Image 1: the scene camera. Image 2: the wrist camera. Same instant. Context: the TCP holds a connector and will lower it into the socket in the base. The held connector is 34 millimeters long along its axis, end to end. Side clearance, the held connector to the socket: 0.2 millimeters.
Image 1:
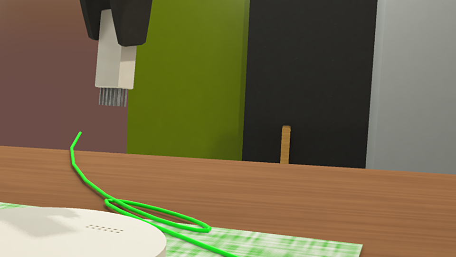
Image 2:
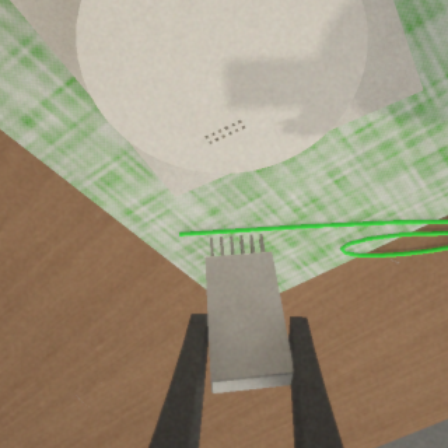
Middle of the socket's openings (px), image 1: [104, 228]
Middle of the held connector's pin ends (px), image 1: [112, 105]
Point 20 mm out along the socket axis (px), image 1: [105, 173]
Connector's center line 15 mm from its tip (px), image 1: [115, 63]
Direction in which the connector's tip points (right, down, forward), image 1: [-0.09, 1.00, 0.00]
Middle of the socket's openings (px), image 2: [224, 132]
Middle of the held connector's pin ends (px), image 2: [236, 239]
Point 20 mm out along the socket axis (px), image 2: [224, 170]
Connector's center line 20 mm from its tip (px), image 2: [244, 314]
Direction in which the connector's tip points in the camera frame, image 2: [-0.10, -0.64, 0.76]
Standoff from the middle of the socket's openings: 44 mm
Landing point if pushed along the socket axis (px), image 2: [233, 140]
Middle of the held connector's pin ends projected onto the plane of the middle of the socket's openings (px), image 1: [108, 225]
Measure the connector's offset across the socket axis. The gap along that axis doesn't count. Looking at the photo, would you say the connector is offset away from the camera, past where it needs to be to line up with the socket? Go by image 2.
Yes
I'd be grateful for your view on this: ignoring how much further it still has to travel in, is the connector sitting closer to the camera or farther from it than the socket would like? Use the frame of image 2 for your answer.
farther
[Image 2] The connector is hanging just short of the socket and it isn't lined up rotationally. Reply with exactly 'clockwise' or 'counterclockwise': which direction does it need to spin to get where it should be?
counterclockwise
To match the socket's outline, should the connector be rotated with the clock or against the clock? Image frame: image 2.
against
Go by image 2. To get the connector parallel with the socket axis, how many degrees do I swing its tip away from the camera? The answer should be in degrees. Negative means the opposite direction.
6
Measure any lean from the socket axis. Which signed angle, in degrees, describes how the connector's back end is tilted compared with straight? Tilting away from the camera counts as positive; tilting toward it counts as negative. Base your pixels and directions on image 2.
+6°
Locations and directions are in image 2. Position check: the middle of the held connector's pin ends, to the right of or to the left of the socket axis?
Right
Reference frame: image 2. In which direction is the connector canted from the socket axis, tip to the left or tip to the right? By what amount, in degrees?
Left, 4°
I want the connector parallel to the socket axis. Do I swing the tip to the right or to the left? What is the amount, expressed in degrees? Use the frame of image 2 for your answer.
Right, 4°
